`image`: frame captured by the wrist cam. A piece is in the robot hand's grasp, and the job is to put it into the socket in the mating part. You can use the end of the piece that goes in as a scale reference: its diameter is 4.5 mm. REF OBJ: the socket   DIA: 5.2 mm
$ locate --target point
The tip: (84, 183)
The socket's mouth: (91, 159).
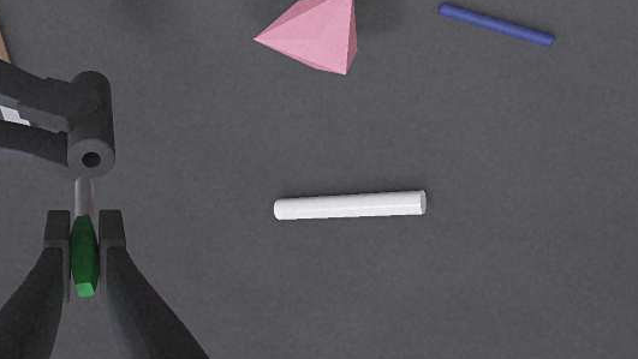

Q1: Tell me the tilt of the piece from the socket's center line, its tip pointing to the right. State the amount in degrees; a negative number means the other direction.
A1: 0
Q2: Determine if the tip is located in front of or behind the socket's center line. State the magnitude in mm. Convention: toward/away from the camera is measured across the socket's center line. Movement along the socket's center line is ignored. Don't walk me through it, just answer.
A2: 0.1 mm in front
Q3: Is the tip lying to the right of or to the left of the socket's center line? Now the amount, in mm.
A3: 2.0 mm left
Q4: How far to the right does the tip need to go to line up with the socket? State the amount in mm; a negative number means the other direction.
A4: 2.0
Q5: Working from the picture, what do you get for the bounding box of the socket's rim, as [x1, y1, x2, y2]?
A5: [81, 151, 101, 167]
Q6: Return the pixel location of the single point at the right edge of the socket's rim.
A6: (101, 159)
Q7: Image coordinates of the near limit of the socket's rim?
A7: (91, 151)
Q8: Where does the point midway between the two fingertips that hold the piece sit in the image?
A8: (84, 238)
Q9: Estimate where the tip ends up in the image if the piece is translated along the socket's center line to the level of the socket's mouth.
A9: (83, 159)
